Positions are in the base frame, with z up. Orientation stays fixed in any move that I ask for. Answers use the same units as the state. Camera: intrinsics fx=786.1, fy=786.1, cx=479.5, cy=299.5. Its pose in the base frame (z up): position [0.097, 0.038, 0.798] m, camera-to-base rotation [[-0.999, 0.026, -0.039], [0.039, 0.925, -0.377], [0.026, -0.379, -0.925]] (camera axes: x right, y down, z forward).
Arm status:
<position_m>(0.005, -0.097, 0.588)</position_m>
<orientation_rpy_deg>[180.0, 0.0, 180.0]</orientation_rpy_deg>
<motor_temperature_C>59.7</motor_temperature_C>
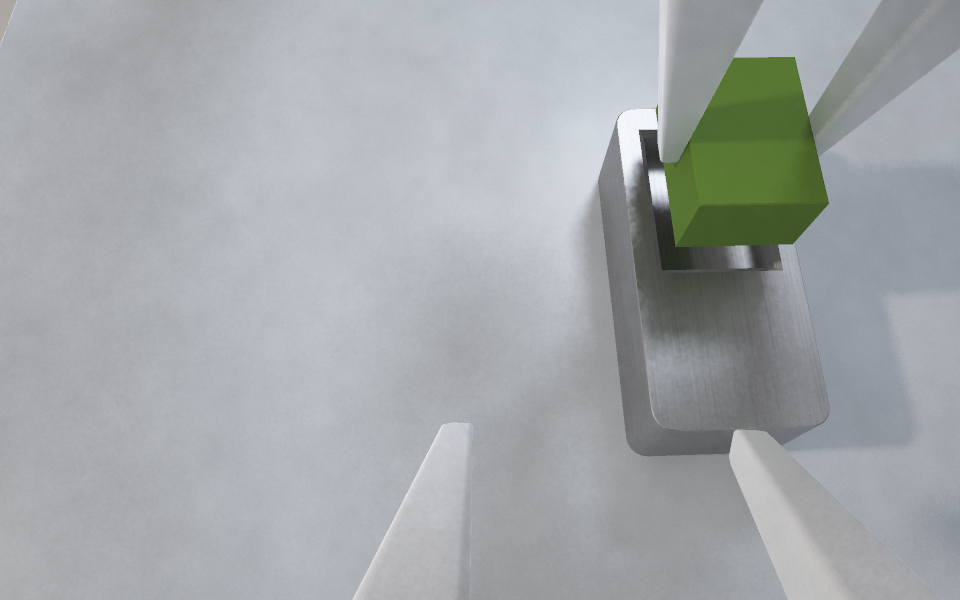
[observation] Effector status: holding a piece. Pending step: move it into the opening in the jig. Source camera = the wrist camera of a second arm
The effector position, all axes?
(0.005, -0.097, 0.588)
